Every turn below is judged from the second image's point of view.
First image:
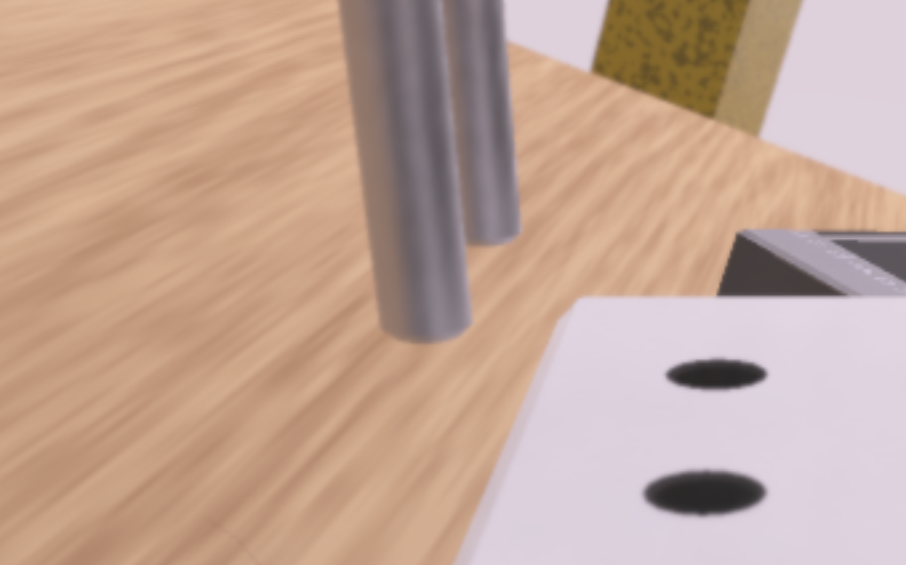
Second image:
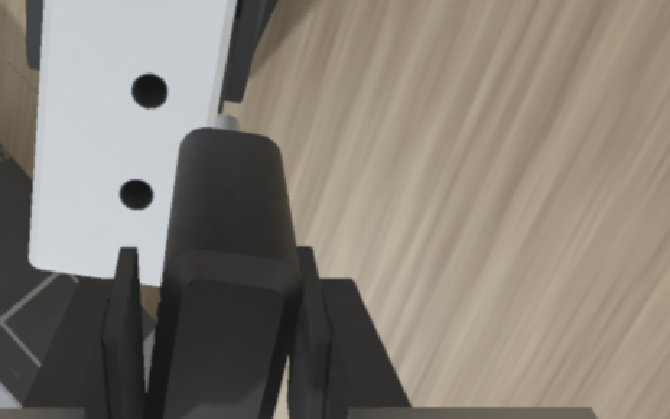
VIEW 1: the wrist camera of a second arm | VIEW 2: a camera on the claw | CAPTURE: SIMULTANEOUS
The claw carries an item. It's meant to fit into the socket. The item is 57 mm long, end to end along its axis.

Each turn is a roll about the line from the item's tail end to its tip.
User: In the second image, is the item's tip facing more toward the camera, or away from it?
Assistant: away
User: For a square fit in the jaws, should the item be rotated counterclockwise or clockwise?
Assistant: counterclockwise
